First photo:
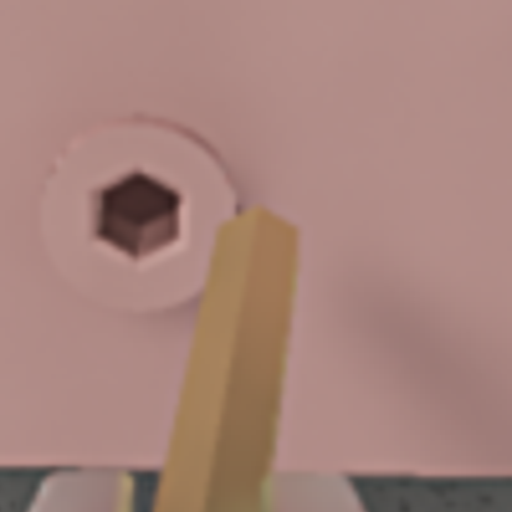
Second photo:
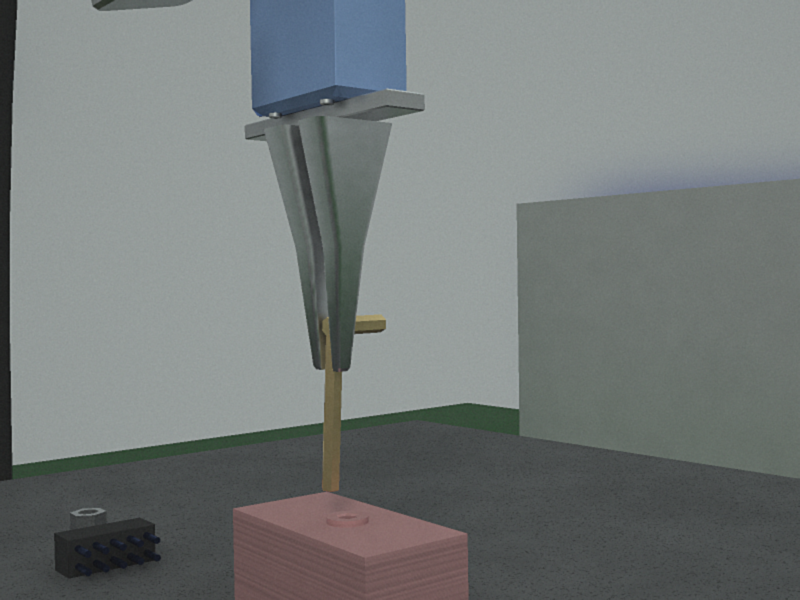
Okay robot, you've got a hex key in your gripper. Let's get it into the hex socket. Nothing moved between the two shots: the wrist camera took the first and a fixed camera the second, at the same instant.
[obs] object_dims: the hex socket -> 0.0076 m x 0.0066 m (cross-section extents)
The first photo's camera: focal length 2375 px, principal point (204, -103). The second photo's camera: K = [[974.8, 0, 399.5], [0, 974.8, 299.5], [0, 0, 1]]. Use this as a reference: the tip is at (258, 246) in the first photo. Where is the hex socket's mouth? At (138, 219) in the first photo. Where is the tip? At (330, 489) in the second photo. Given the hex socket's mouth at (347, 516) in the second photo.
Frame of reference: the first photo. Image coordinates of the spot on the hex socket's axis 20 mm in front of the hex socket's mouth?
(130, 317)

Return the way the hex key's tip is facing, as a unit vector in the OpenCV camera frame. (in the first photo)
[0.08, -0.21, 0.97]

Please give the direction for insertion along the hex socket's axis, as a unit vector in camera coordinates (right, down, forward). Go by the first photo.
[0.00, -0.22, 0.98]

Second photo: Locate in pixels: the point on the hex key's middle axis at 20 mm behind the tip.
(331, 437)

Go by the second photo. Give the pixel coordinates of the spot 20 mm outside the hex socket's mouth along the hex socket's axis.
(346, 462)

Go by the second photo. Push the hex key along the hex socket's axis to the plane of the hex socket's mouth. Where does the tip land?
(330, 511)

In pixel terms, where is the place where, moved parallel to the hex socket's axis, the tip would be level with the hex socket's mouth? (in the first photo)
(256, 208)

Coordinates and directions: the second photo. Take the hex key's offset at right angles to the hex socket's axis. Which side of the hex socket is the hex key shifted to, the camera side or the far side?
The far side, 7.1 mm.

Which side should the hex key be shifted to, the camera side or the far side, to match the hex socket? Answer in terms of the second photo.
The camera side, 7.1 mm.

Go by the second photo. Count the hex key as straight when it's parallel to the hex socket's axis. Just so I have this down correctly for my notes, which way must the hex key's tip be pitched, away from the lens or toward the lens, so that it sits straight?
Toward

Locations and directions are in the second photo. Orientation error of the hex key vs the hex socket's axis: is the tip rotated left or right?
left

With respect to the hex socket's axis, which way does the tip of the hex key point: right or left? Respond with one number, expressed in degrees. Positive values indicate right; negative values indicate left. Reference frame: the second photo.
-3

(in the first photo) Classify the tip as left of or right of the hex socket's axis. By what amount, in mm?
9.3 mm right

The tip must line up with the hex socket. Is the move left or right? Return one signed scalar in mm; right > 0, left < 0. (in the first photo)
-9.3

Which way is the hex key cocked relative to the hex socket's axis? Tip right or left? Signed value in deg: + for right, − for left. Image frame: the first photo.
5

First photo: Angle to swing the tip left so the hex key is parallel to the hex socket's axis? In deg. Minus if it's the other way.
5
